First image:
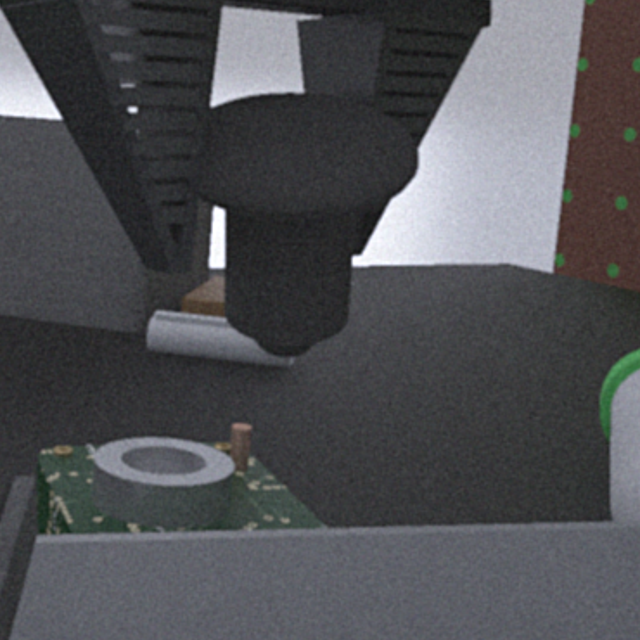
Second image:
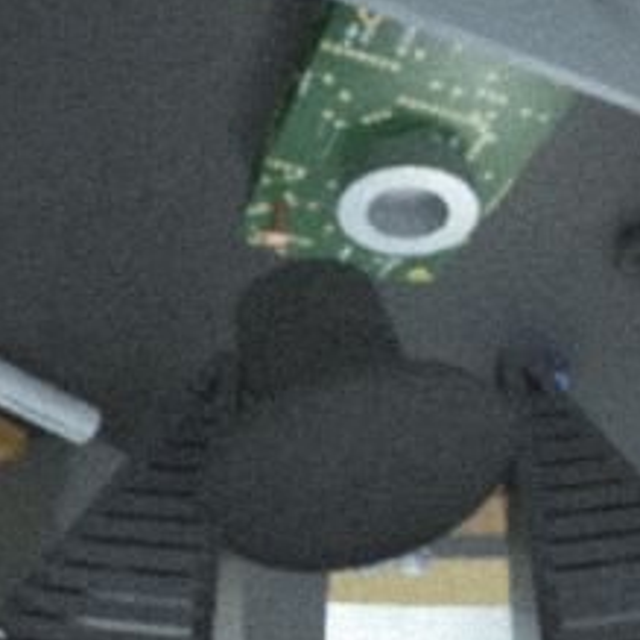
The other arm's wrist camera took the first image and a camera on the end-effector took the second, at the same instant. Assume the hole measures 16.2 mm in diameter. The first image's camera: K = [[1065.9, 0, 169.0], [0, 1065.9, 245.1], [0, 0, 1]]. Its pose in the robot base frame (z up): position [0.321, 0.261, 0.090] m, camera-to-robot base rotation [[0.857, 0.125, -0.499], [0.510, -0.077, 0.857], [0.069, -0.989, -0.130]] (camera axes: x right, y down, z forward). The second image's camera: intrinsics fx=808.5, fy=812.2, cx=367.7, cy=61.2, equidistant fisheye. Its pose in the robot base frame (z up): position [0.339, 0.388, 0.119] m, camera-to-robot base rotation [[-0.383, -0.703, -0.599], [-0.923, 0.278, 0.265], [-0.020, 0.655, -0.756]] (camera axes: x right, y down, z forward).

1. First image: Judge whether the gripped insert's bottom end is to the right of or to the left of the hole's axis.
right

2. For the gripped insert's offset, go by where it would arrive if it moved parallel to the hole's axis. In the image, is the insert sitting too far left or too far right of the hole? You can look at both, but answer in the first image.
Right

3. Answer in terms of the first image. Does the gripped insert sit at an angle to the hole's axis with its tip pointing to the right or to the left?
right

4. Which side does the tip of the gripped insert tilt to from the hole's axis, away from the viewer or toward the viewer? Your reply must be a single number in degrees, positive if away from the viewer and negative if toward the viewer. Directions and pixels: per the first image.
21

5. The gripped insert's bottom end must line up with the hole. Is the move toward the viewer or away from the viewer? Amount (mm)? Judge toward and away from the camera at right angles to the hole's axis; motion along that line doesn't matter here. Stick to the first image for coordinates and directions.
toward, 4 mm
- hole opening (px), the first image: (163,460)
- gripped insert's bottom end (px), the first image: (284,342)
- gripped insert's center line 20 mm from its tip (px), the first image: (288,248)
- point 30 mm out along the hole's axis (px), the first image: (175,302)
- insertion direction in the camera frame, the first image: [-0.07, 0.99, 0.13]
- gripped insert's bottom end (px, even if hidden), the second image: (298,284)
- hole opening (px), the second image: (408,214)
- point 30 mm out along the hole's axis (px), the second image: (409,354)
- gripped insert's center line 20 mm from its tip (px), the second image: (326,375)
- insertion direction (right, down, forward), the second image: [0.02, -0.65, 0.76]
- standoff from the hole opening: 23 mm
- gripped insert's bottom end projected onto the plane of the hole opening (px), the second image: (308,175)
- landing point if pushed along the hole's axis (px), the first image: (274,463)
